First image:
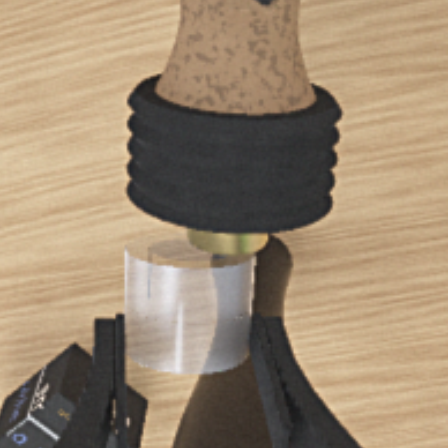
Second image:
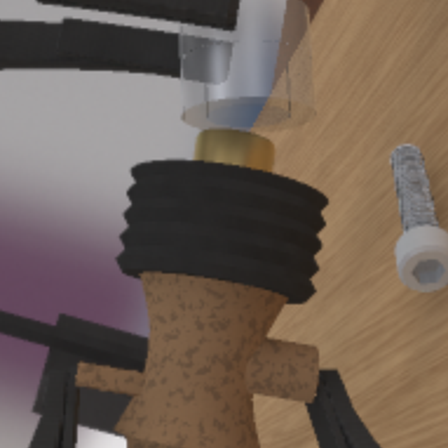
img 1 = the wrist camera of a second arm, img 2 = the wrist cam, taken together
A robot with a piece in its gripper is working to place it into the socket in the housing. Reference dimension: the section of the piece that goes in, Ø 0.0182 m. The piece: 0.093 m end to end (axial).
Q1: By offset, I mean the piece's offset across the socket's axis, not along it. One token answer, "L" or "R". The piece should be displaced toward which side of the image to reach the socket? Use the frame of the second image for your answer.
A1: R
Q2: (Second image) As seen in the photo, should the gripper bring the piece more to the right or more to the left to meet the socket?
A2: It should bring it more to the right.
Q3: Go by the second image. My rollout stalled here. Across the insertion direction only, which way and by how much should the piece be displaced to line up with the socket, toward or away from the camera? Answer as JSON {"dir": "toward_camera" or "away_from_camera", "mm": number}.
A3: {"dir": "toward_camera", "mm": 7.6}
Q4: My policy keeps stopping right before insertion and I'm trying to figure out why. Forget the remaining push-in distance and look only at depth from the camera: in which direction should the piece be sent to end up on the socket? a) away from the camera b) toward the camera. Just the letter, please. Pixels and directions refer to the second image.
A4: b
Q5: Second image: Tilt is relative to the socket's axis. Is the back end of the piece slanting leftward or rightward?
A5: It slants leftward.
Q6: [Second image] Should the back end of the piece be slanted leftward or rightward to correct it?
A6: It should be slanted rightward.
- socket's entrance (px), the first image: (190, 249)
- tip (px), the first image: (226, 238)
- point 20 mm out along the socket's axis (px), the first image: (193, 161)
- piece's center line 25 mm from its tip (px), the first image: (233, 130)
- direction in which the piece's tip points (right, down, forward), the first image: [0.00, 0.88, 0.47]
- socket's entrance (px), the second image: (248, 116)
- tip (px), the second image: (236, 140)
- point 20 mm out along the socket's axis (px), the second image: (251, 207)
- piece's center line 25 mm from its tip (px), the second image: (220, 248)
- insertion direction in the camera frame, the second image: [0.00, -1.00, 0.03]
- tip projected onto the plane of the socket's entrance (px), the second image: (235, 125)
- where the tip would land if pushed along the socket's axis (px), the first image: (226, 253)
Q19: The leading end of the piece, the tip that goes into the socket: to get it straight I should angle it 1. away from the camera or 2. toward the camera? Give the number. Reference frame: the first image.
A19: 2
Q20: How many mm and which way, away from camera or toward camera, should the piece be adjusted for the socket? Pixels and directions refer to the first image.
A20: 1.3 mm away from the camera.
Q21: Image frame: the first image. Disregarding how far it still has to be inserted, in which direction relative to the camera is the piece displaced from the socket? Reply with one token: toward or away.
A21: toward
